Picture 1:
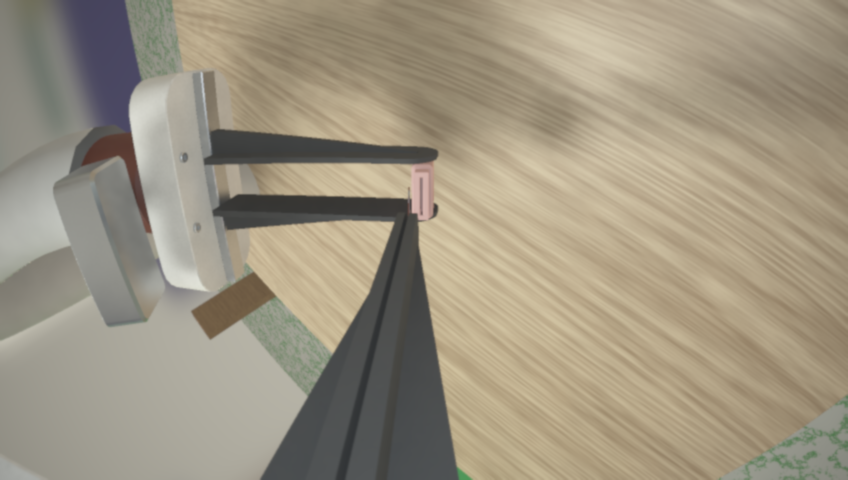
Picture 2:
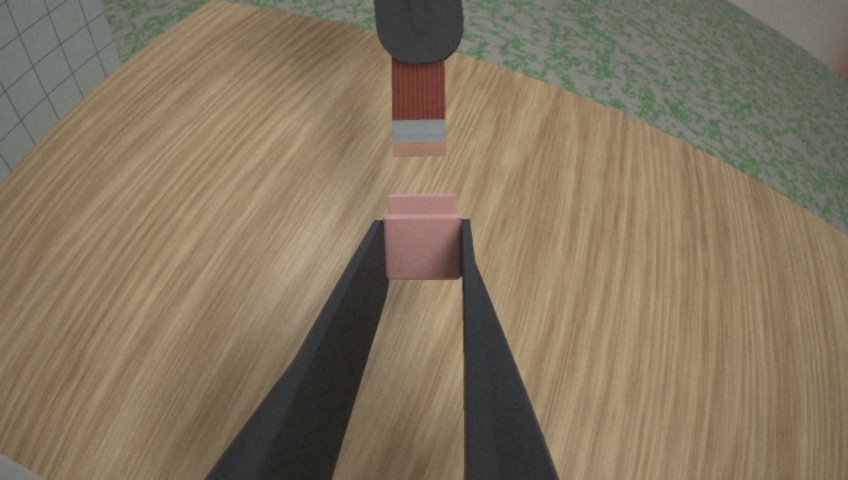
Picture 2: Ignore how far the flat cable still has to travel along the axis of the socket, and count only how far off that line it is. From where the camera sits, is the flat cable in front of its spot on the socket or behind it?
in front
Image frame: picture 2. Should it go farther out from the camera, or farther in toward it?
Farther out from the camera, 3.7 mm.
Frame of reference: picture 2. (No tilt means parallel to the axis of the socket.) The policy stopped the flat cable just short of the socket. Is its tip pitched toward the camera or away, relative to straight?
Its tip is pitched toward the camera.
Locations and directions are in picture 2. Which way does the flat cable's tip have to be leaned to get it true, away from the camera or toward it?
Away
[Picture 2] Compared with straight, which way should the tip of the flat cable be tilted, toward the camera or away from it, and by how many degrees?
Away from the camera, 4.0°
